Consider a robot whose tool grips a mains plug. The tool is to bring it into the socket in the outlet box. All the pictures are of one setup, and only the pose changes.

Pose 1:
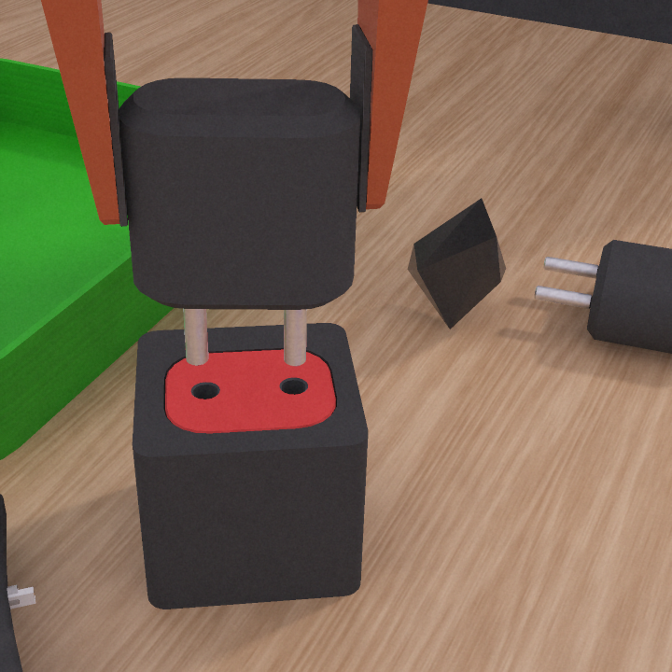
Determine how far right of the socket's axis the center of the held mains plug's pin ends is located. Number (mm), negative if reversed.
-0.6

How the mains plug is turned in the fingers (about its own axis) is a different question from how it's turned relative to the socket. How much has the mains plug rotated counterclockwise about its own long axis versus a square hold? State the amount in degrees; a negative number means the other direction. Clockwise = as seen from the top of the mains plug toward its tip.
-8

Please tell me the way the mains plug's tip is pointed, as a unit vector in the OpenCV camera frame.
[-0.03, 0.83, 0.56]

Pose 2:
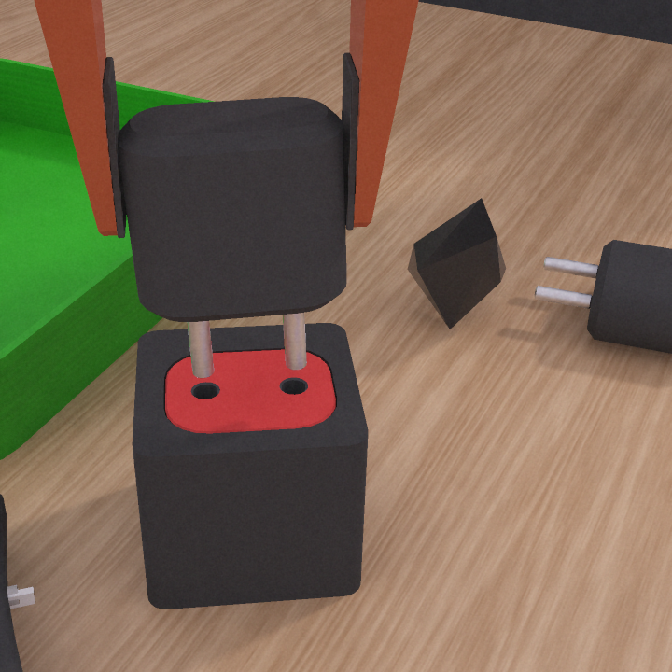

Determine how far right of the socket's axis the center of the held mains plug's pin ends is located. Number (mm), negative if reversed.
0.2

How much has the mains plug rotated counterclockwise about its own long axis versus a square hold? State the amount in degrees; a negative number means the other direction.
0

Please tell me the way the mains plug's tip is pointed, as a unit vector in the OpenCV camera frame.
[0.03, 0.85, 0.52]

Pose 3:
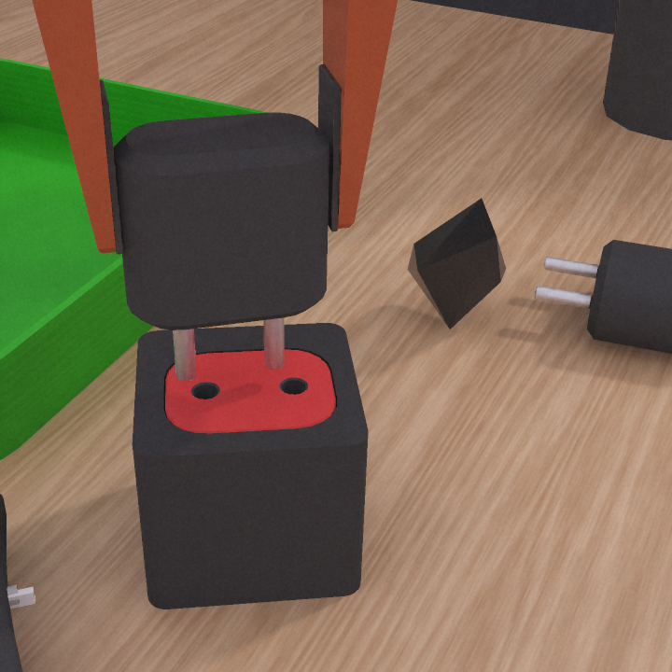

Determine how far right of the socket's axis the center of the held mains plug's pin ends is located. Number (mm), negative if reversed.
-4.0

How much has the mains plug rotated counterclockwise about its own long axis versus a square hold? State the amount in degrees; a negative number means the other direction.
0

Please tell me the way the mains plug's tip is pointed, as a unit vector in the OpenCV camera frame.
[-0.02, 0.83, 0.55]

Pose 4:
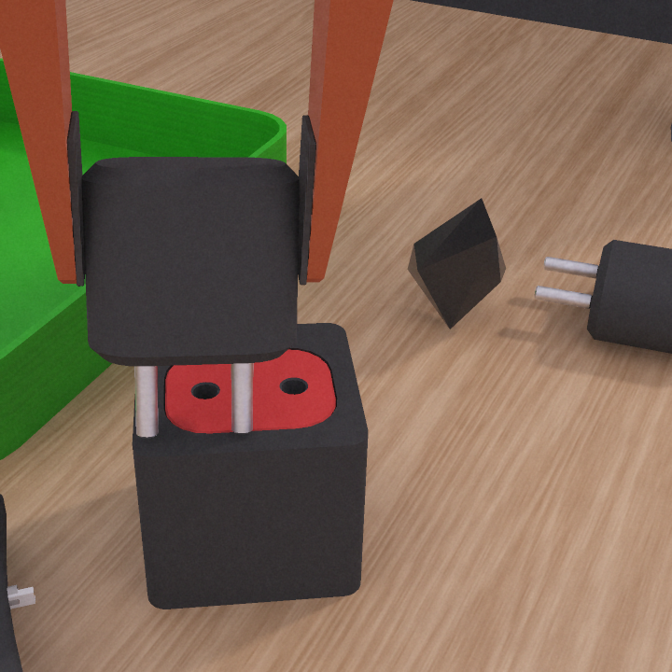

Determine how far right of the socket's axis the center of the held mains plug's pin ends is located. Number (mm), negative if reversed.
-11.7

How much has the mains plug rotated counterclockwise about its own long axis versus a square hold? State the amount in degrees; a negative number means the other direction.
1

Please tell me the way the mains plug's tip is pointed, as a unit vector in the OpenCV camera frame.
[-0.03, 0.96, 0.28]

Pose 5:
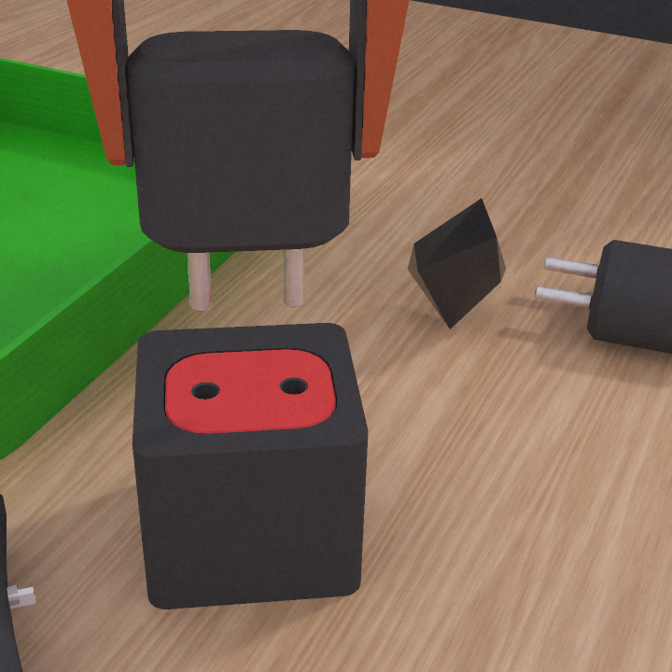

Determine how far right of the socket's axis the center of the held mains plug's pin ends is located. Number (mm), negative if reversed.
0.0

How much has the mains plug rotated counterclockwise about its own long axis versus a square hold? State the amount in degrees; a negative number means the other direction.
0

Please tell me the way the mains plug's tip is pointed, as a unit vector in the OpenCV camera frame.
[-0.02, 0.83, 0.55]

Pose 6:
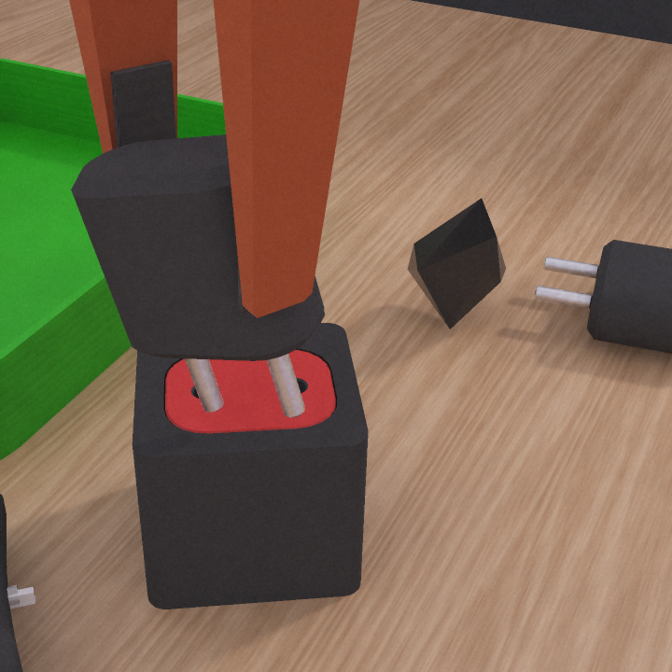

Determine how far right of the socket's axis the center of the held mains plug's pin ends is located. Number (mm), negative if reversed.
0.7

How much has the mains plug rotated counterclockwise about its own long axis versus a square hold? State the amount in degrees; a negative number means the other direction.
29

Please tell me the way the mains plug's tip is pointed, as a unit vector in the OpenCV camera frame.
[0.24, 0.85, 0.47]
